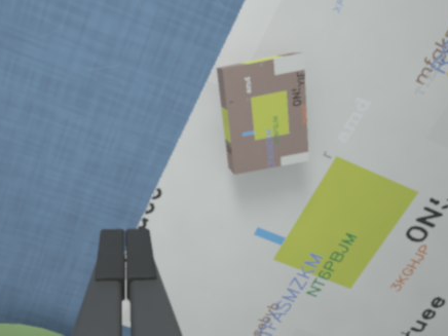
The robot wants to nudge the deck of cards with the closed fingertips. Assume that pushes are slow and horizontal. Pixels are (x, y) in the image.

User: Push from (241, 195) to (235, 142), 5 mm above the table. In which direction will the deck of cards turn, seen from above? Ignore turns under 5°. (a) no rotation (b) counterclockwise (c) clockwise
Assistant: c
